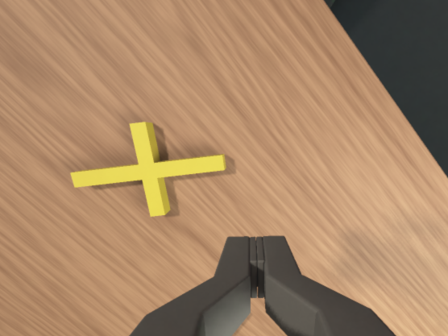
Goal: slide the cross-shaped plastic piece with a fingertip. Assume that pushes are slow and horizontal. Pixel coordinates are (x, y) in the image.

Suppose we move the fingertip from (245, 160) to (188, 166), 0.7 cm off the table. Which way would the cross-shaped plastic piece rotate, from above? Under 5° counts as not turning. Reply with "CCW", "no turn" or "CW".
no turn
